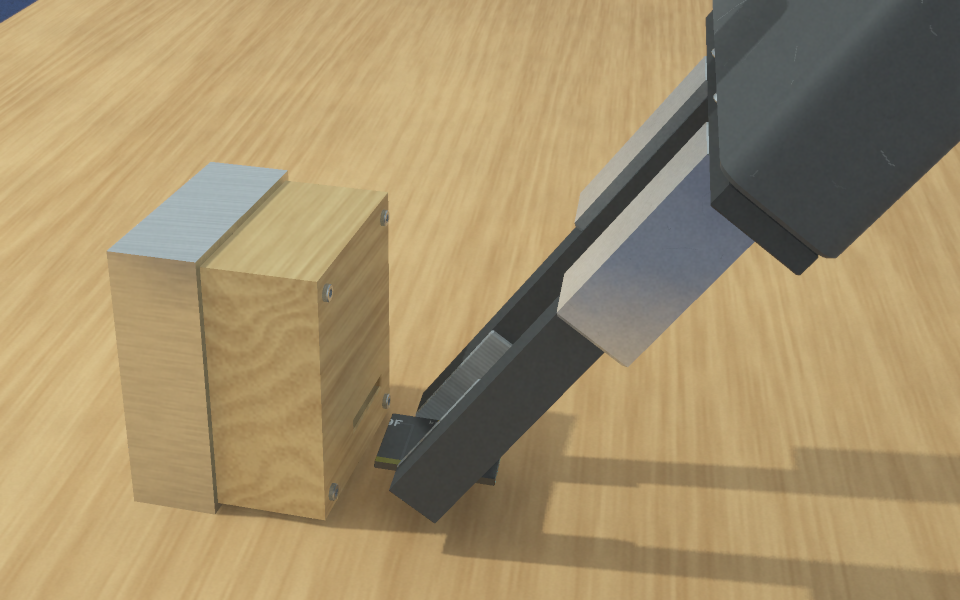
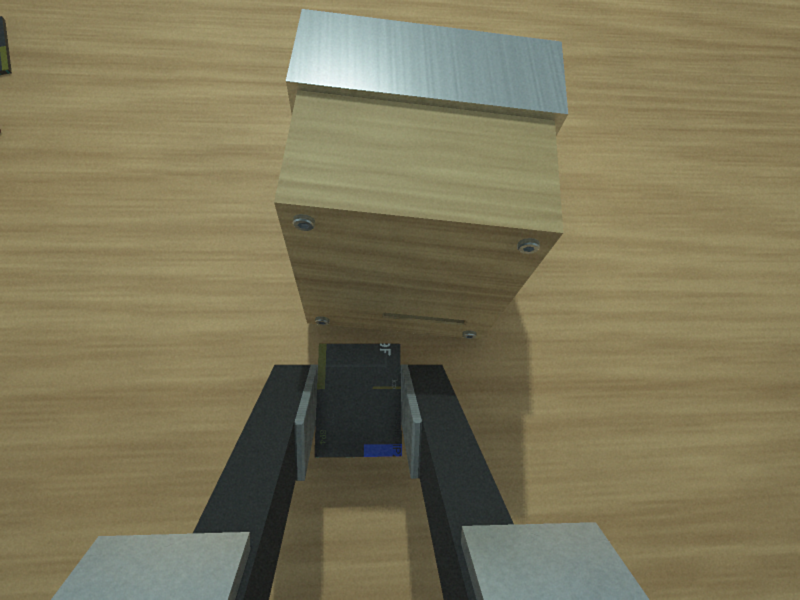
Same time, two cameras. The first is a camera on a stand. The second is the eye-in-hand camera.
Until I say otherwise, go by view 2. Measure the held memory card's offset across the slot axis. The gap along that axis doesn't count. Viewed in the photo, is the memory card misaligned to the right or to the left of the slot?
Left
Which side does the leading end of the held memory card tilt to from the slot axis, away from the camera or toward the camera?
toward
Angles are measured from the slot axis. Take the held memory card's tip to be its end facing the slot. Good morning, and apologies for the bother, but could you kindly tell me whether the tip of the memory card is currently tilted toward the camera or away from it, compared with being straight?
Toward
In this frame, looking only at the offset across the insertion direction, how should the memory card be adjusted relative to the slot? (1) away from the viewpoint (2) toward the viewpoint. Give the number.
1
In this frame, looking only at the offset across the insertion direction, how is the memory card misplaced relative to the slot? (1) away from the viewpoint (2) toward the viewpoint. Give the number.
2
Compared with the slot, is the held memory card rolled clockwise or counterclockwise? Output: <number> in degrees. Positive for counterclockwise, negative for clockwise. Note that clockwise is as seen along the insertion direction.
0
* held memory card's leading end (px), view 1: x=383, y=439
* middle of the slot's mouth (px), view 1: x=367, y=403
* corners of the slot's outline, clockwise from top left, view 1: x=380, y=376, x=380, y=386, x=353, y=431, x=353, y=420
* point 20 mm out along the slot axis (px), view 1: x=435, y=412
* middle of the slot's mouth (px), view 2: x=424, y=319
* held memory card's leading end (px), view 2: x=359, y=344
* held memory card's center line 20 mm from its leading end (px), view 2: x=359, y=412
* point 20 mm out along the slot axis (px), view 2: x=421, y=382
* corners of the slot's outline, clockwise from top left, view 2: x=384, y=313, x=466, y=321, x=463, y=324, x=383, y=317
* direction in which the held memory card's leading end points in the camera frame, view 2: [-0.02, -0.94, 0.33]
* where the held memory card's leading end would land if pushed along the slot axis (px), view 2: x=363, y=311
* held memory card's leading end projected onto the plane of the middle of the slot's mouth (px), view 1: x=346, y=434
